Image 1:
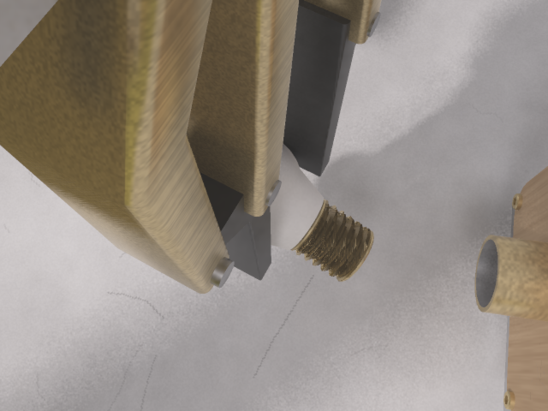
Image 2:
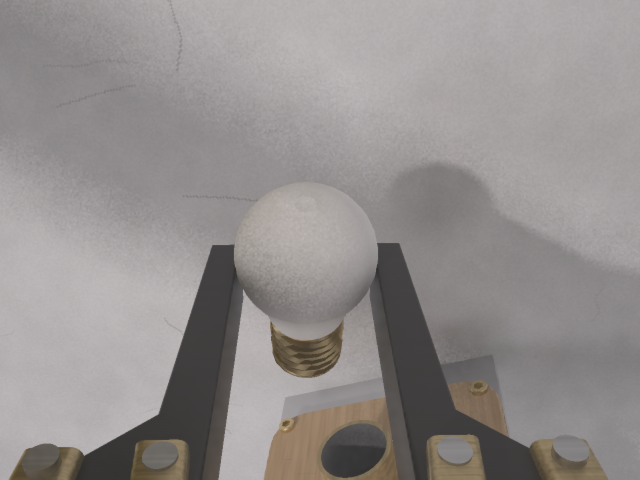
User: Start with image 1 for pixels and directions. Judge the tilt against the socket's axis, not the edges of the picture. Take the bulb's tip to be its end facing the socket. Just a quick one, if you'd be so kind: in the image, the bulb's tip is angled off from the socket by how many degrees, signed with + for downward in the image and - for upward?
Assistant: +24°
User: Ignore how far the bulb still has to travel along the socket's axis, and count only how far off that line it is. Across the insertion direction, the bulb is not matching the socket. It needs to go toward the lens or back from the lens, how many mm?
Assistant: Toward the lens, 0.7 mm.
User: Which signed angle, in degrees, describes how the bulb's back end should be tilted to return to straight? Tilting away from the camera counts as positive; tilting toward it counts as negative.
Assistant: +15°
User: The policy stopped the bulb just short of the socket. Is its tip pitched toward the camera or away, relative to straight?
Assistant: Its tip is pitched away from the camera.
